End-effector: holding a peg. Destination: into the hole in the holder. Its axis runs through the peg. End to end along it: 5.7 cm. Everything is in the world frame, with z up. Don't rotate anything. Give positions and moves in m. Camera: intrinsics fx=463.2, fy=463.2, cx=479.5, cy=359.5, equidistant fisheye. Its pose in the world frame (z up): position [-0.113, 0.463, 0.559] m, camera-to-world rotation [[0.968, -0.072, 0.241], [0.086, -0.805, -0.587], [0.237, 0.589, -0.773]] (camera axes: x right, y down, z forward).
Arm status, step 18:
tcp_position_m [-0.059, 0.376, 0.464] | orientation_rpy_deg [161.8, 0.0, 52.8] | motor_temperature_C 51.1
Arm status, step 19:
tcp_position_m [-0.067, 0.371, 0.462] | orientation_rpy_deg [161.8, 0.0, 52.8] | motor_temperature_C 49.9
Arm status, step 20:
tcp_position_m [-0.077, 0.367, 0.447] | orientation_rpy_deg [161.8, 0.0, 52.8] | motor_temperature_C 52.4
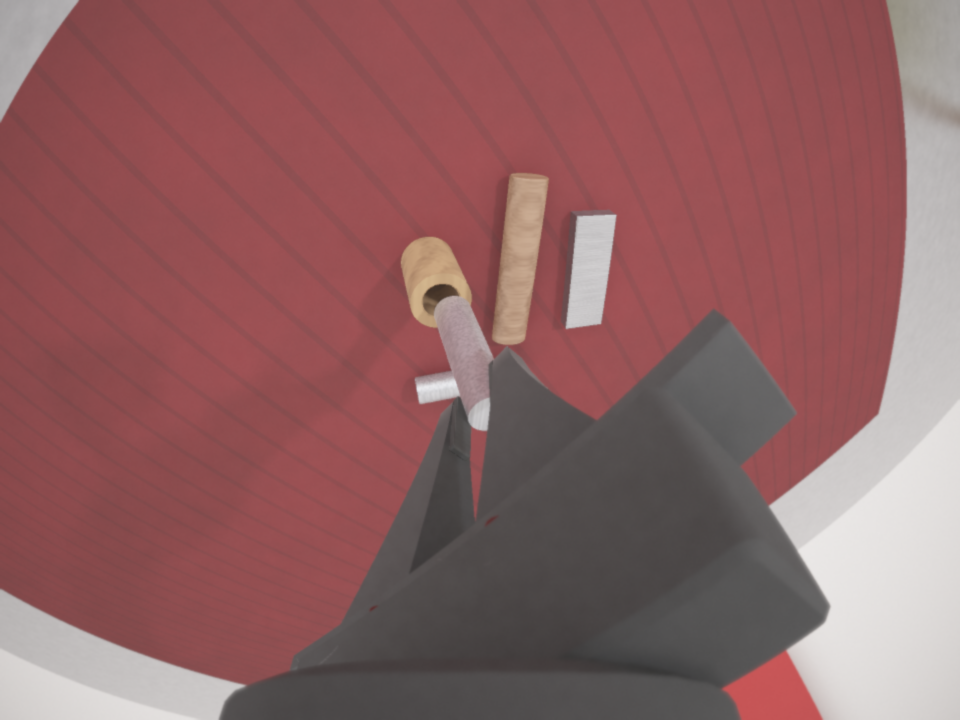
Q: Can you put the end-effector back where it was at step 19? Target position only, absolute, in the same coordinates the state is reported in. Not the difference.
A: [-0.067, 0.371, 0.462]

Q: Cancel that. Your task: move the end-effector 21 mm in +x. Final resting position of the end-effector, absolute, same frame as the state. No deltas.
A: [-0.056, 0.367, 0.447]

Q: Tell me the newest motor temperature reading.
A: 52.4 C

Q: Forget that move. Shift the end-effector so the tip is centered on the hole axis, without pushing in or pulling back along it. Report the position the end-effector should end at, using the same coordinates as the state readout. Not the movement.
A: [-0.081, 0.369, 0.447]
